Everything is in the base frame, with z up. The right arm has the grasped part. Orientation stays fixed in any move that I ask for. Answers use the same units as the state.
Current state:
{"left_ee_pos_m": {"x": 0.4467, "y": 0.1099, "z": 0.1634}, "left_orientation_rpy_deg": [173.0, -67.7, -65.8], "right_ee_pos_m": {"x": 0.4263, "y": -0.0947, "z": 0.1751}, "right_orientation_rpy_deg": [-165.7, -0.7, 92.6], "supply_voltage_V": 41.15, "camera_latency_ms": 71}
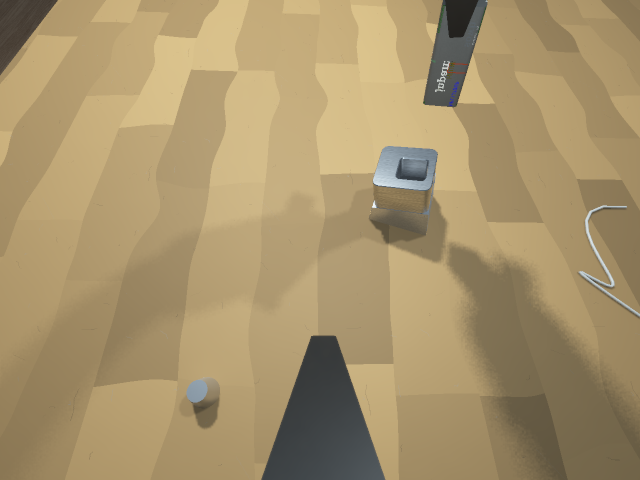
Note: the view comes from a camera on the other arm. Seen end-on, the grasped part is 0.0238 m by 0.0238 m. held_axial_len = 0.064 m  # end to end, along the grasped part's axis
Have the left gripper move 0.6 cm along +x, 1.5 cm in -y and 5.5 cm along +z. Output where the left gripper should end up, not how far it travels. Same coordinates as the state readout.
{"x": 0.4527, "y": 0.0949, "z": 0.2184}
